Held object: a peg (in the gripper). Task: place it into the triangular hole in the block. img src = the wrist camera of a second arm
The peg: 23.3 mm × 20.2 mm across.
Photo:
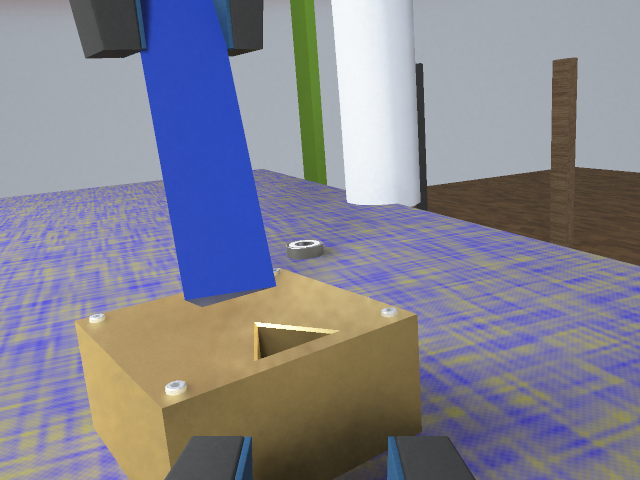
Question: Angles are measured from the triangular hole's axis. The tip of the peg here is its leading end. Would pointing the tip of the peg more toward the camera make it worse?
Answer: Yes
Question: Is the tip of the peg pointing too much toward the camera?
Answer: Yes
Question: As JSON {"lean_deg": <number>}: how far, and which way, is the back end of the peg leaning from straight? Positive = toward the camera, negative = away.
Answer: {"lean_deg": -24}
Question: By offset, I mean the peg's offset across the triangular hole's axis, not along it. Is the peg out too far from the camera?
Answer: No
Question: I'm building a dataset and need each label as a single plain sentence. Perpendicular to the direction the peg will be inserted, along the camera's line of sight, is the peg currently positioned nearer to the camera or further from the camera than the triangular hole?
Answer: It is positioned nearer to the camera.
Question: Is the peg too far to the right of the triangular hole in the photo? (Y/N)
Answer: N
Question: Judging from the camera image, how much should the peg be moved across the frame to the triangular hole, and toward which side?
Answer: 14.3 mm toward the right
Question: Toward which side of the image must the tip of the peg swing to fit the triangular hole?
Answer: Left
